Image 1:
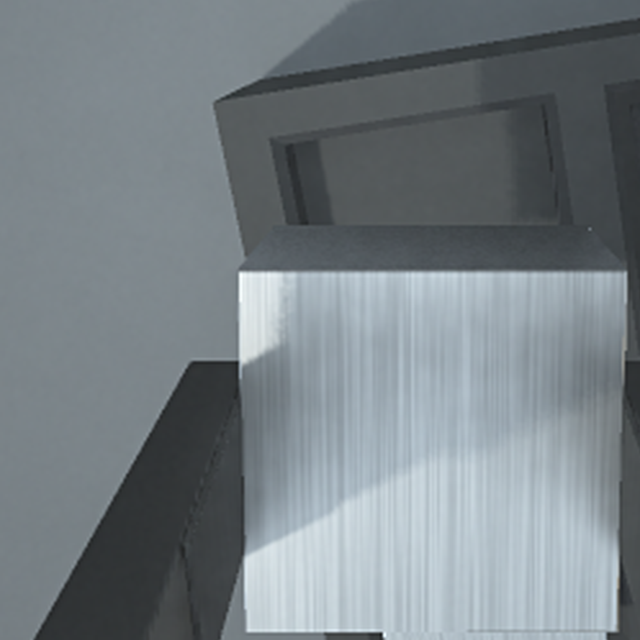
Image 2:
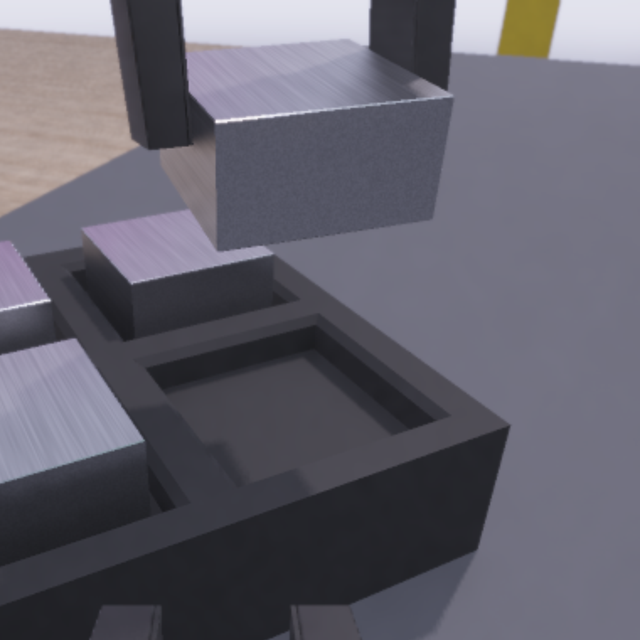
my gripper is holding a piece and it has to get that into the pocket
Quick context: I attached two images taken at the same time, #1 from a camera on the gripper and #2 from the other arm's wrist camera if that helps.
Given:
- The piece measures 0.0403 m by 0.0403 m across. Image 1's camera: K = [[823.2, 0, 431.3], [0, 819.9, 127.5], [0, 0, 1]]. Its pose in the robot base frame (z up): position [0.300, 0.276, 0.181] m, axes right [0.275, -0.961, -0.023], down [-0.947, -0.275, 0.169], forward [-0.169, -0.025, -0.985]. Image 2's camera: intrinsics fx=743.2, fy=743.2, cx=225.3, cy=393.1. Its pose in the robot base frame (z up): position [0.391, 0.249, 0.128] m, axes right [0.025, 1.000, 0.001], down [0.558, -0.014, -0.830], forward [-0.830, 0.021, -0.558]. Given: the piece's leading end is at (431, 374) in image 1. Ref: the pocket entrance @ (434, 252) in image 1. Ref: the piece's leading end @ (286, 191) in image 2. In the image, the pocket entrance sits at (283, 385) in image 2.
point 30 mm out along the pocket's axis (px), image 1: (430, 317)
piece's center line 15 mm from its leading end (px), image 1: (431, 427)
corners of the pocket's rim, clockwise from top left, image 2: (144, 360), (316, 317), (438, 413), (237, 479)
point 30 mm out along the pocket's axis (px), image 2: (289, 260)
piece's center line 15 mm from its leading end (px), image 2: (290, 112)
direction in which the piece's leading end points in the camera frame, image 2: [0.01, 0.79, 0.62]
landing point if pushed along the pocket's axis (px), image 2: (277, 380)
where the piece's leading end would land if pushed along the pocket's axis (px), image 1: (436, 264)
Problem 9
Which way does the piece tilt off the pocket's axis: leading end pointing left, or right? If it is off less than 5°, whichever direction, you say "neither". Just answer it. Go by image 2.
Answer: neither
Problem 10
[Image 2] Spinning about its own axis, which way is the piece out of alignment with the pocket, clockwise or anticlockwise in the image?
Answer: It's out clockwise.
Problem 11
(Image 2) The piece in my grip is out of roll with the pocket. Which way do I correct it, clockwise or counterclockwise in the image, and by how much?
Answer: Counterclockwise, by 9.4°.
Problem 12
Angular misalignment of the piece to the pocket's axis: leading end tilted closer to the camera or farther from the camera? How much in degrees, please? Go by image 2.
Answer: 4.3° farther
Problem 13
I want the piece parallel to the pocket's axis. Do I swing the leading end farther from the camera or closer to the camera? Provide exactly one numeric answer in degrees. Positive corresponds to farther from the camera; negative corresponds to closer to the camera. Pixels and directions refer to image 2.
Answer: -4.3
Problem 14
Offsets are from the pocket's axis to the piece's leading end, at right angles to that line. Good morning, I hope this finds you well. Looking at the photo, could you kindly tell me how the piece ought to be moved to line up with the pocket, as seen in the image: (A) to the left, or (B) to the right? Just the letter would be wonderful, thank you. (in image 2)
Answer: B
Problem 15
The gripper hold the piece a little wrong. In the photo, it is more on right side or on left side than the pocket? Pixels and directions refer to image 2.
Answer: Left side
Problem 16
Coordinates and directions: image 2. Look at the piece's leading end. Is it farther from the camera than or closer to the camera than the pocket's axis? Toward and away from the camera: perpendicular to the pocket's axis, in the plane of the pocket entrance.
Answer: farther
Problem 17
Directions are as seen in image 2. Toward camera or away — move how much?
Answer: 1.9 mm toward the camera.
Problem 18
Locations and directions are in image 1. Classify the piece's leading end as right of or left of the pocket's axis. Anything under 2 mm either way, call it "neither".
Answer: neither
